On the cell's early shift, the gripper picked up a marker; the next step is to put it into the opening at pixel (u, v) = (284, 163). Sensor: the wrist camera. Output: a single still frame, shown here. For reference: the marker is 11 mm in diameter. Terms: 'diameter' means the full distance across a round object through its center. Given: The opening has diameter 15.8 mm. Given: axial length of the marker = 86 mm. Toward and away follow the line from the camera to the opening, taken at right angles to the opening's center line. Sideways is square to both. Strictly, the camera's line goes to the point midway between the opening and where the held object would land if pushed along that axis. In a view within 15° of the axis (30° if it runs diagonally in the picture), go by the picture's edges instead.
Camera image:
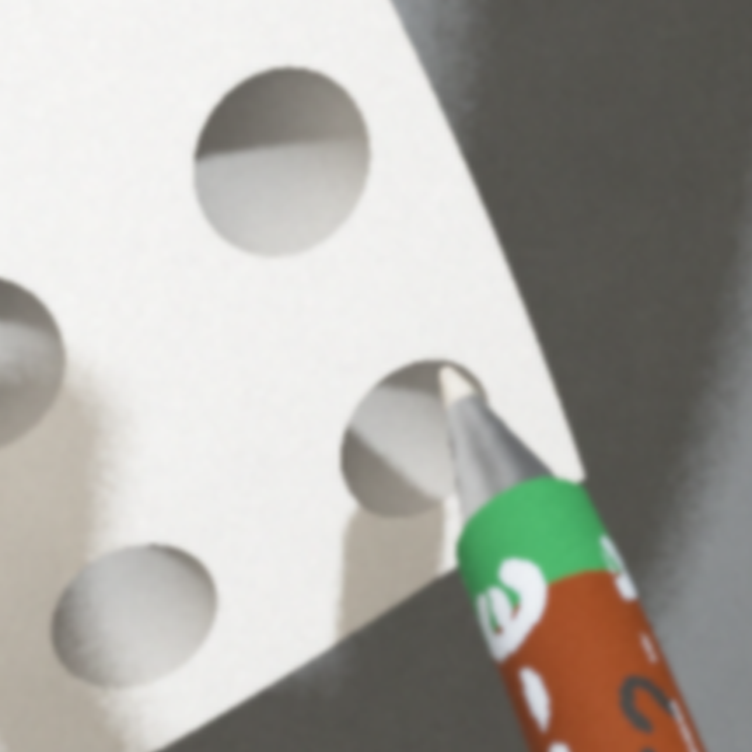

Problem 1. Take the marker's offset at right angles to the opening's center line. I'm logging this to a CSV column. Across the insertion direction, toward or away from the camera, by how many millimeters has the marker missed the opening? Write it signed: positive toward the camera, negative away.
-19

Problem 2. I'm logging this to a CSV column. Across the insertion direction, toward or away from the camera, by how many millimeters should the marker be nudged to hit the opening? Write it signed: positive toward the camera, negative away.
19

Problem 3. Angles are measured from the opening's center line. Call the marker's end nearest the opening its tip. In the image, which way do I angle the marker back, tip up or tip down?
Tip down

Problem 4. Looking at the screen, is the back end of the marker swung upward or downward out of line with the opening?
downward
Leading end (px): (446,372)
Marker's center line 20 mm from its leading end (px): (538,565)
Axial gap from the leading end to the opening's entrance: 9 mm
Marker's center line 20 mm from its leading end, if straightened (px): (573,490)
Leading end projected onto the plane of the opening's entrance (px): (401,332)
